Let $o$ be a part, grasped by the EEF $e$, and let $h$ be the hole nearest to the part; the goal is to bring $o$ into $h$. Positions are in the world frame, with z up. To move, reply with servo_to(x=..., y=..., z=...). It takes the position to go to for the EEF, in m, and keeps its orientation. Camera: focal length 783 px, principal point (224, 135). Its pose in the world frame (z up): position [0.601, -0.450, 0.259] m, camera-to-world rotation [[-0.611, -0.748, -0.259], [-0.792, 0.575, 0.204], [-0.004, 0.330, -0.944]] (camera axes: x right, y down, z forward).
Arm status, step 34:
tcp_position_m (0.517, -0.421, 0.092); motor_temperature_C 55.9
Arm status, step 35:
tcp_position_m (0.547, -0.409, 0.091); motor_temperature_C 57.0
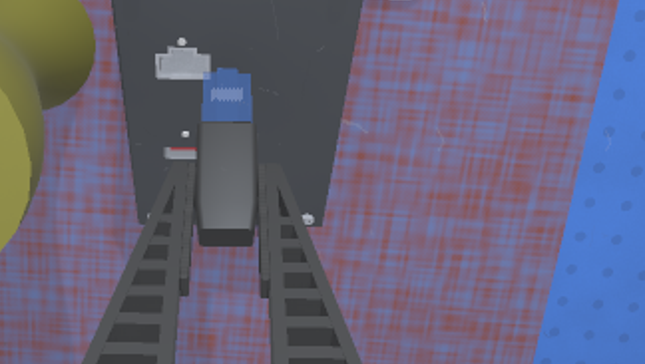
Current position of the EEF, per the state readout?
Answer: (0.547, -0.409, 0.091)
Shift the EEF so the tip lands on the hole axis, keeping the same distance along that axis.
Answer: servo_to(x=0.552, y=-0.399, z=0.090)
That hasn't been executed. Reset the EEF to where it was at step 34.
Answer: servo_to(x=0.517, y=-0.421, z=0.092)
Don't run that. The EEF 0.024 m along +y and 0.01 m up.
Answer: servo_to(x=0.547, y=-0.385, z=0.101)
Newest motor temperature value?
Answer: 57.0 C
